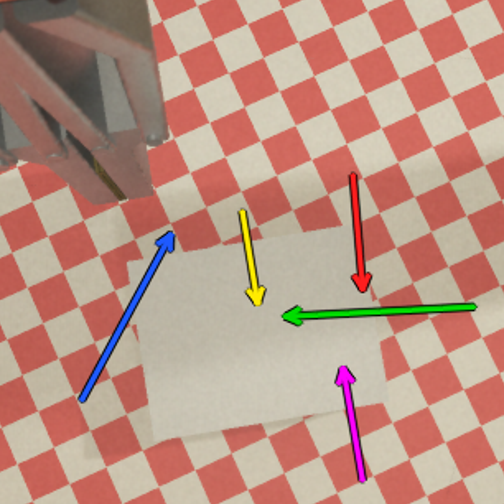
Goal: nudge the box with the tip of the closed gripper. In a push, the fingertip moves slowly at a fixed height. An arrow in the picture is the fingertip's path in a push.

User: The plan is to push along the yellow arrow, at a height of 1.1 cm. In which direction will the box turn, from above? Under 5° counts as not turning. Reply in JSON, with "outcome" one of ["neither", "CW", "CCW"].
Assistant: {"outcome": "neither"}
